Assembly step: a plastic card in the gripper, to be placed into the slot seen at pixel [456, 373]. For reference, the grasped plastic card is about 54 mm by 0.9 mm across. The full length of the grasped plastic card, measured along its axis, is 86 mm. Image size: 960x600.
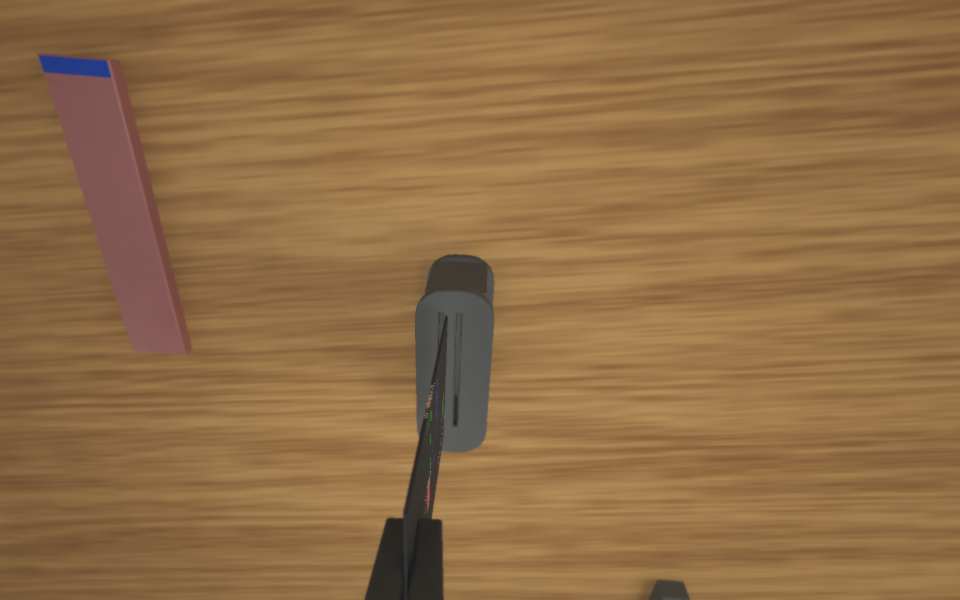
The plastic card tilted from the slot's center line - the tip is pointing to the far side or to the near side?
far side

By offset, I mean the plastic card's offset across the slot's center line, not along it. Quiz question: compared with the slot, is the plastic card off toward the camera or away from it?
Toward it

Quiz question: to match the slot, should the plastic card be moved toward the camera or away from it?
Away from it

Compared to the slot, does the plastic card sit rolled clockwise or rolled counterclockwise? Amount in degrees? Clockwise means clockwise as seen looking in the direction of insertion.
1° clockwise

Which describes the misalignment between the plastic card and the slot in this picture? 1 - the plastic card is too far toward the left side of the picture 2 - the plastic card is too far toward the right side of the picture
1

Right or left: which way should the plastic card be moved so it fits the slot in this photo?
right

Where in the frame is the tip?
[444, 378]

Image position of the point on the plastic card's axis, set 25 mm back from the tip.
[437, 420]

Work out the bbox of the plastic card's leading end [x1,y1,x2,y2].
[441, 318, 447, 432]

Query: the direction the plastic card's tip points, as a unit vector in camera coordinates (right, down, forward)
[0.03, -0.40, 0.92]

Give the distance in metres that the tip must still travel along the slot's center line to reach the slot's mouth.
0.0084 m

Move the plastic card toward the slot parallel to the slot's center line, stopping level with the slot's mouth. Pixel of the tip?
[446, 366]

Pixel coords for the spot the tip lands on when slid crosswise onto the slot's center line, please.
[454, 386]
